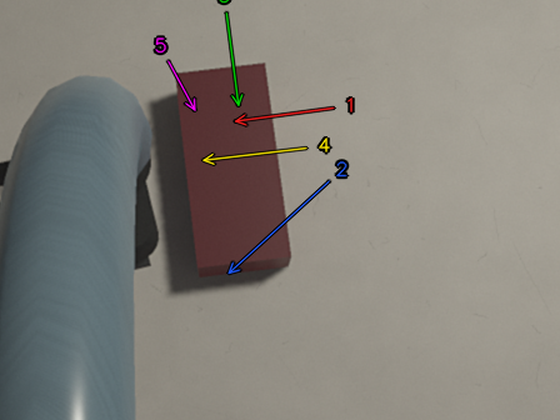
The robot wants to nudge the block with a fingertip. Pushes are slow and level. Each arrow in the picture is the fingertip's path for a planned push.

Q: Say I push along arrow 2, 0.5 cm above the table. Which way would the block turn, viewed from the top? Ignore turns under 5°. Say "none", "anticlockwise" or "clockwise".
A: clockwise
